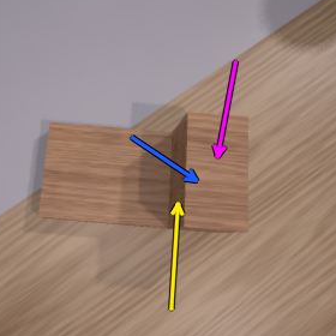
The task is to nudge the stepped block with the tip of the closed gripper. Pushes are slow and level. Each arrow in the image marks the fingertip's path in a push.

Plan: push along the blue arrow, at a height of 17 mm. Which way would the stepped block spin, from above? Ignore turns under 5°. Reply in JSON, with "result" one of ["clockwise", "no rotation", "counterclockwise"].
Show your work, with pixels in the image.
The push goes from (132, 137) to (196, 180).
In the image, it goes mostly right.
The center of mass is at (162, 176).
The push's line passes above the center of mass.
Pushing right, above the center of mass, turns it clockwise.
Answer: {"result": "clockwise"}
